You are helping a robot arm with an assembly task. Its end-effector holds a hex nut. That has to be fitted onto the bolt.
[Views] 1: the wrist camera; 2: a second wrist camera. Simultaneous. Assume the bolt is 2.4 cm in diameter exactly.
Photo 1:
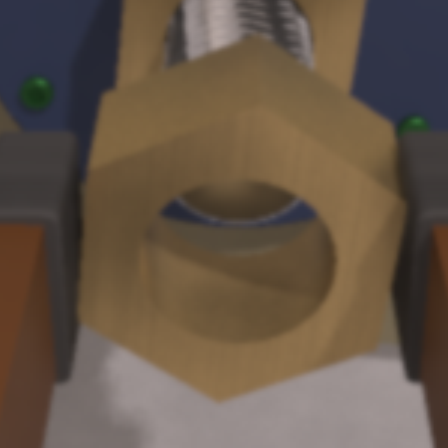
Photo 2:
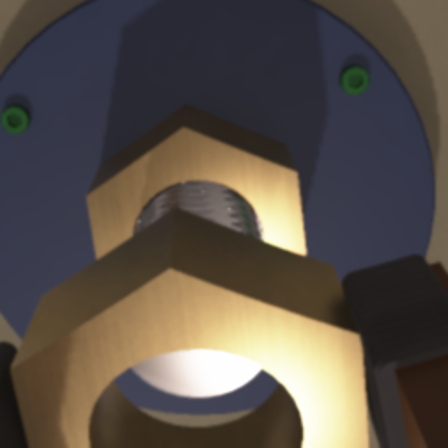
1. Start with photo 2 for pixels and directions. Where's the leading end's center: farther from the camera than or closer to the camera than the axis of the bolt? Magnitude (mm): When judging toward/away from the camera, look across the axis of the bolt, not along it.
0 mm

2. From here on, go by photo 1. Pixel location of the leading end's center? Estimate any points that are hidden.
(238, 180)

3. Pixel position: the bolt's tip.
(239, 156)

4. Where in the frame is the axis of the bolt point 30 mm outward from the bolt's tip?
(239, 277)

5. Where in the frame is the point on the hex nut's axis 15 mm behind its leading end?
(238, 240)

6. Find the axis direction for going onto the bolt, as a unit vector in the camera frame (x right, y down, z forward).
[0.00, -0.46, 0.89]

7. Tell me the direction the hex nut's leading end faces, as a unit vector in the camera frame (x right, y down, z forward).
[0.00, -0.46, 0.89]

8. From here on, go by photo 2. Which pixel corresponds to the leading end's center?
(197, 355)

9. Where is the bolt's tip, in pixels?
(197, 333)

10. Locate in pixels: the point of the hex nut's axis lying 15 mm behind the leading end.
(196, 414)

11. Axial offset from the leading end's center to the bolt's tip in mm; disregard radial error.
7 mm

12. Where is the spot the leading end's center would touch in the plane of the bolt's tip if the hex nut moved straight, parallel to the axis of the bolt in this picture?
(197, 333)

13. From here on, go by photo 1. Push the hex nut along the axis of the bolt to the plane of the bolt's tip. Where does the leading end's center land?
(238, 156)
